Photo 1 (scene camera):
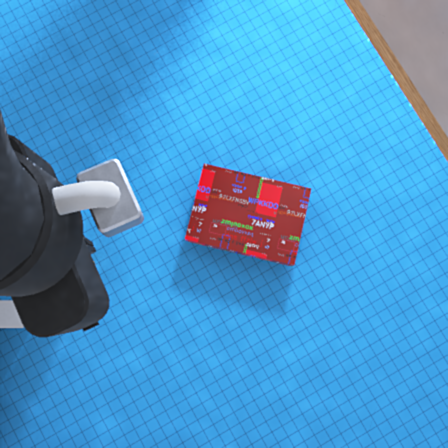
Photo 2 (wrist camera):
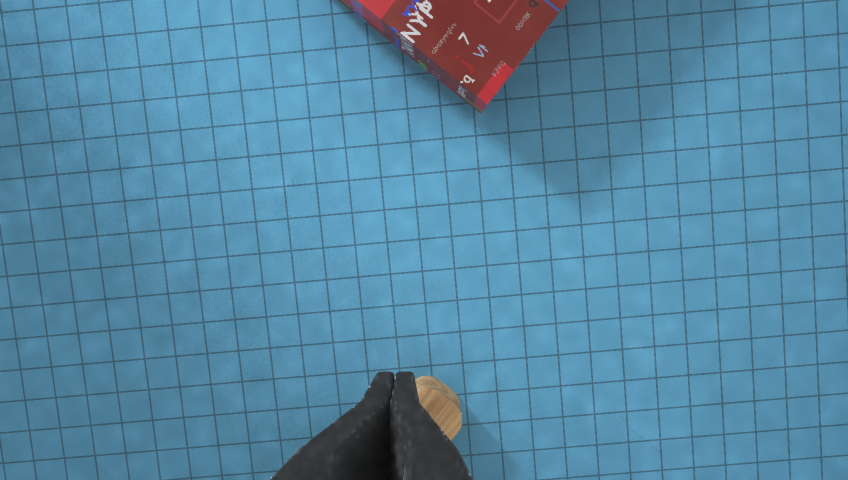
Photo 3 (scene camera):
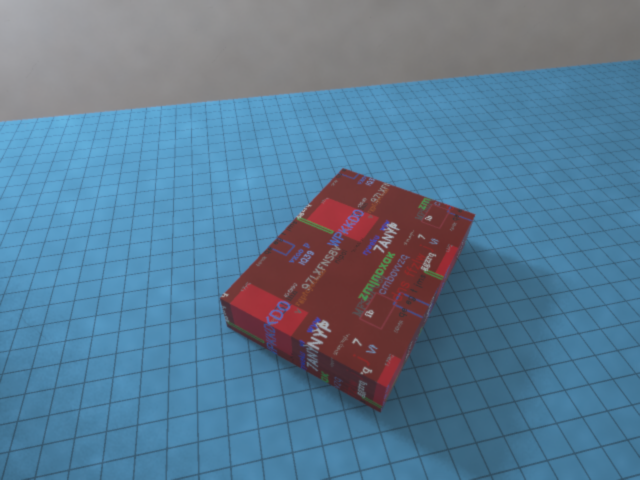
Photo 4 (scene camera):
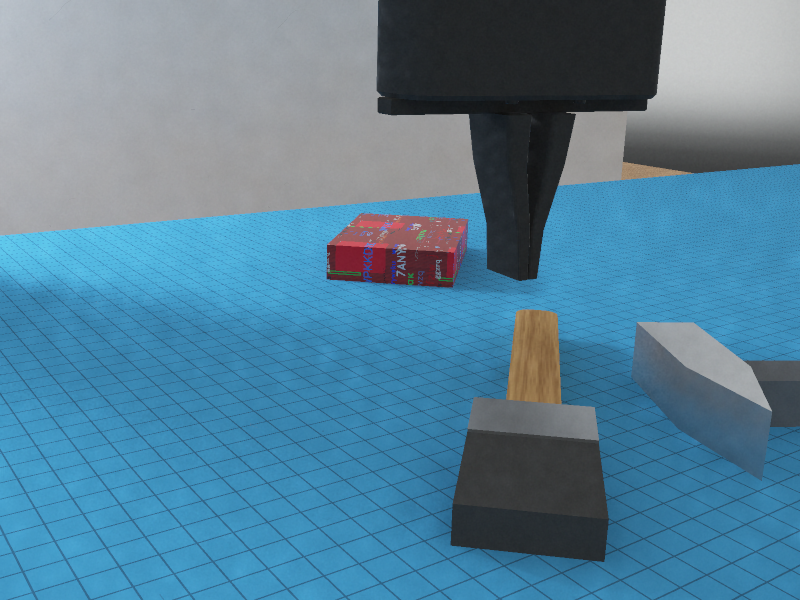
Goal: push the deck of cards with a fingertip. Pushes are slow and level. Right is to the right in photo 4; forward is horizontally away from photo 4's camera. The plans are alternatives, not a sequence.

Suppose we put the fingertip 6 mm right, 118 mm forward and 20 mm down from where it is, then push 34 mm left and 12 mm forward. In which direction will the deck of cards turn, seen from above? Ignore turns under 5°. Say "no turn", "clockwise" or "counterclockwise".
no turn

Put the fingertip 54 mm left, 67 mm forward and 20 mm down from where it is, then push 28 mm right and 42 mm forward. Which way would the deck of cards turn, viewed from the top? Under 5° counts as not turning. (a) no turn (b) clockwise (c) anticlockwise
c

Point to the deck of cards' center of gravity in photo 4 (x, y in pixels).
(402, 247)

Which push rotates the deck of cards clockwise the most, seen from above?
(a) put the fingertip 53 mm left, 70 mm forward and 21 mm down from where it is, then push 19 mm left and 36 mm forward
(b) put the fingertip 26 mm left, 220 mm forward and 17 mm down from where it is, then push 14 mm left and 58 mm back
(a)

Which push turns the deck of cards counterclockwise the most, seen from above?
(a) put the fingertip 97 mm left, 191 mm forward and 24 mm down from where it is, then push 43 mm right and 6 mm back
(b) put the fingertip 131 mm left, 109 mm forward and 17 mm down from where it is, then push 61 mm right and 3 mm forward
(b)

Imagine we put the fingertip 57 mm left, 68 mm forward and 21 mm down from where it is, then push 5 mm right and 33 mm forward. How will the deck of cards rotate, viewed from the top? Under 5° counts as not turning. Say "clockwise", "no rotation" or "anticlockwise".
no rotation

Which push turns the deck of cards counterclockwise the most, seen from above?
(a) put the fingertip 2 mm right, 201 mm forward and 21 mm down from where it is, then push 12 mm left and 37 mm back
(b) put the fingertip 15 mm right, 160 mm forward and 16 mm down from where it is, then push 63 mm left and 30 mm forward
(b)

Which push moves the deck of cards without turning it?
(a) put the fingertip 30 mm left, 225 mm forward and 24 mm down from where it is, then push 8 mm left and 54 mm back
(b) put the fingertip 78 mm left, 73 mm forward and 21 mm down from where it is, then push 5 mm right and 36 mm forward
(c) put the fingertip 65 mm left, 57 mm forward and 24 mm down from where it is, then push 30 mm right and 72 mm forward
(a)
